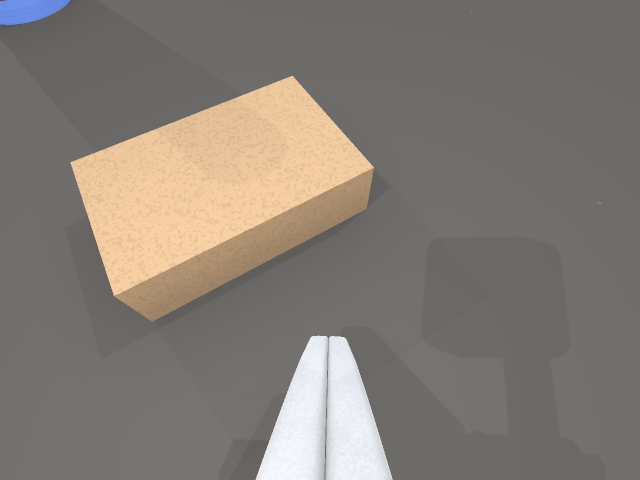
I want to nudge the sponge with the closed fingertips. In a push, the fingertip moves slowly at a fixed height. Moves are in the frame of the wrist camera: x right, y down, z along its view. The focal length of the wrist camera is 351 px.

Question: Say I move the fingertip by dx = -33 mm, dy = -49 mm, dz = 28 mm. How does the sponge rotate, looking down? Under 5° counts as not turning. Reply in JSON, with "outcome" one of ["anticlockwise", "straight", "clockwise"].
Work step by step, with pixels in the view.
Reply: The push goes from (328, 342) to (243, 199).
In the view, it goes mostly up.
The center of mass is at (228, 187). Projected to the push's height, it's at (222, 171).
The push's line passes through the center of mass.
Pushing up, through the center of mass, slides it with almost no turn.
Answer: {"outcome": "straight"}

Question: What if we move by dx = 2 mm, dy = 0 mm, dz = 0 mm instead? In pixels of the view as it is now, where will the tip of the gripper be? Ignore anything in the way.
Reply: (336, 342)
